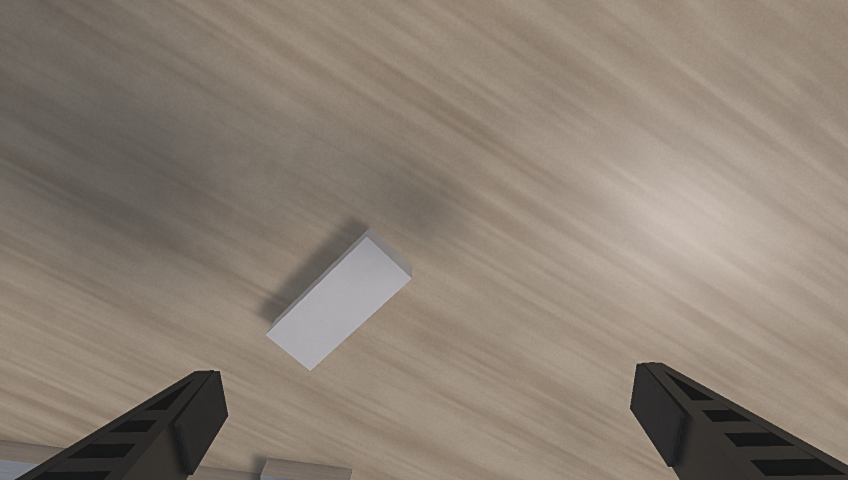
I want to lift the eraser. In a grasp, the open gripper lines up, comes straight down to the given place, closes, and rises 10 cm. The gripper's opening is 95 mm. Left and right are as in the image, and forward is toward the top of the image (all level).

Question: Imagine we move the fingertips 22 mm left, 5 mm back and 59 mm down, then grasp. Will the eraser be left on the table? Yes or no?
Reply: No
